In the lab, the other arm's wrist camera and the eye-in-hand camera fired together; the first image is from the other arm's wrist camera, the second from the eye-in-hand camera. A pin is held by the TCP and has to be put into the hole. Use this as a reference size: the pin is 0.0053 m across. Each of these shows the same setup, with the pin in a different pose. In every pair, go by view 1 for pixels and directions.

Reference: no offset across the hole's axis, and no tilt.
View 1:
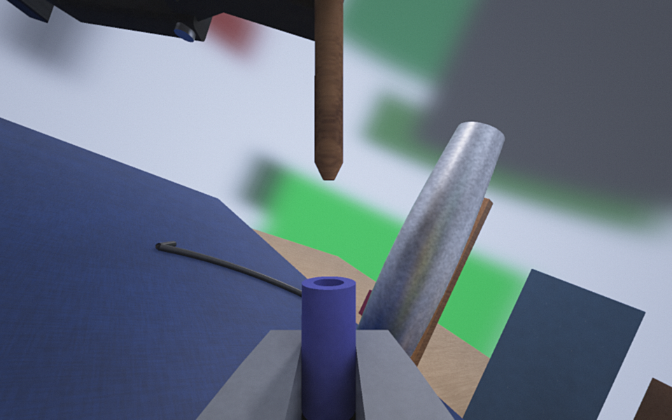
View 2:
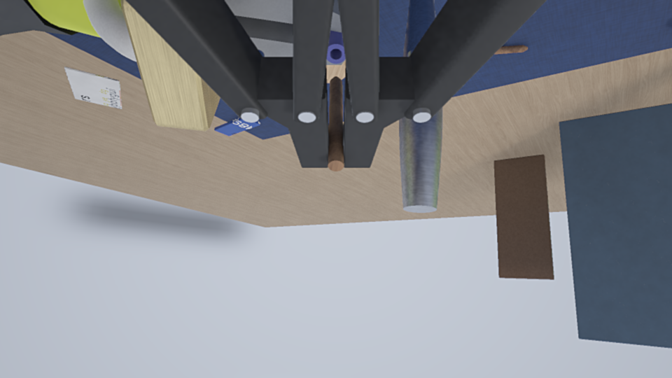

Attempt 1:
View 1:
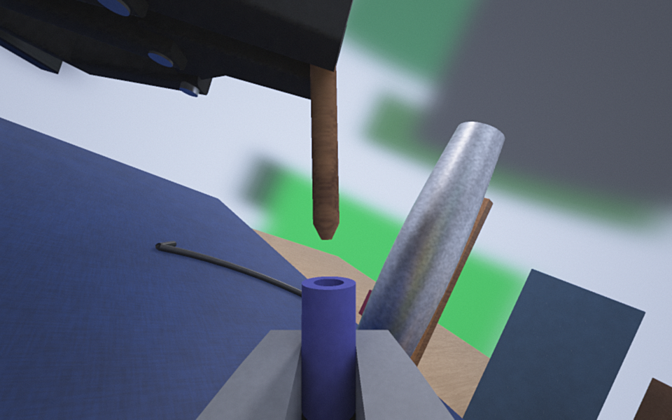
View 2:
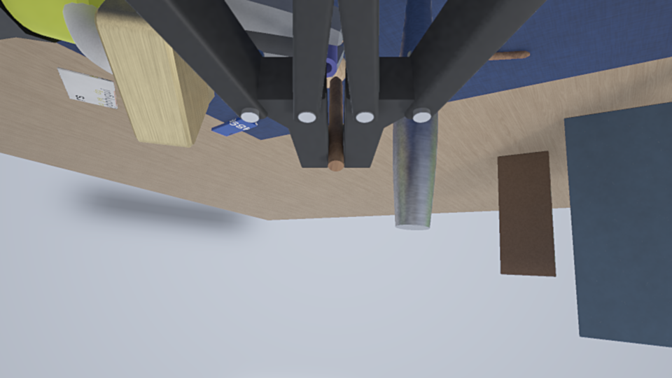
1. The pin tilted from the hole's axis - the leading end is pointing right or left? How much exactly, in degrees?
1 degree right
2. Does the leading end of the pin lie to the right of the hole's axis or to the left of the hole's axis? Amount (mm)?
0.4 mm left
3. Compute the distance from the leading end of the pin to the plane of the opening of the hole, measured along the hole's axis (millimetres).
7.3

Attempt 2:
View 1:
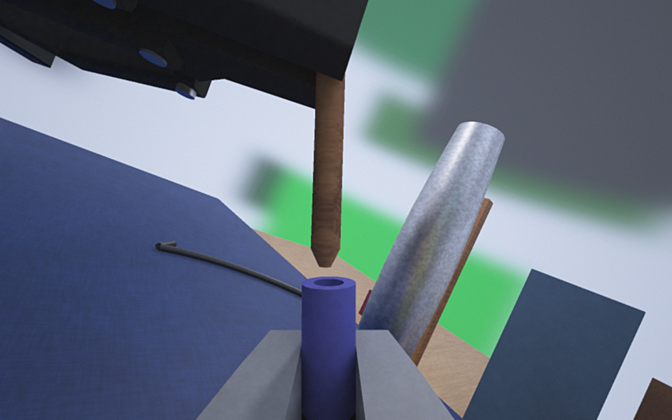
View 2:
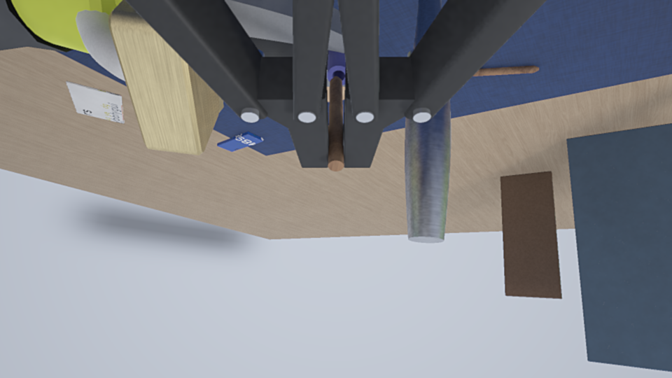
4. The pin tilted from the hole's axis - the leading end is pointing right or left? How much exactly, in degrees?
2 degrees left
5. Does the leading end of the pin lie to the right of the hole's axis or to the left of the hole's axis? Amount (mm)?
0.7 mm left
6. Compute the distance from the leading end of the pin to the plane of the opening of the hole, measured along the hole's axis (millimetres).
3.0

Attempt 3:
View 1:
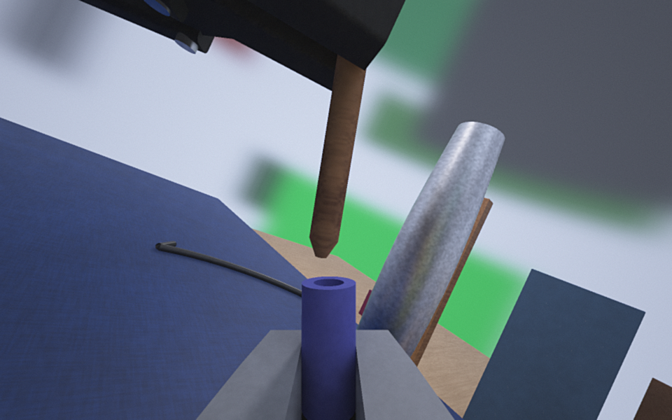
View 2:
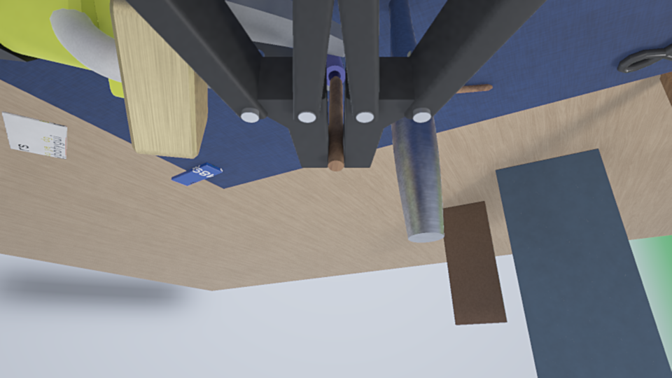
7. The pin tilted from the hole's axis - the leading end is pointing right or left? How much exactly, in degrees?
9 degrees left
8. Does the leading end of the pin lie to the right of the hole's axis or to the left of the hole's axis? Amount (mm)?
1.4 mm left
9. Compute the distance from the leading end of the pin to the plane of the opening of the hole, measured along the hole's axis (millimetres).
4.6
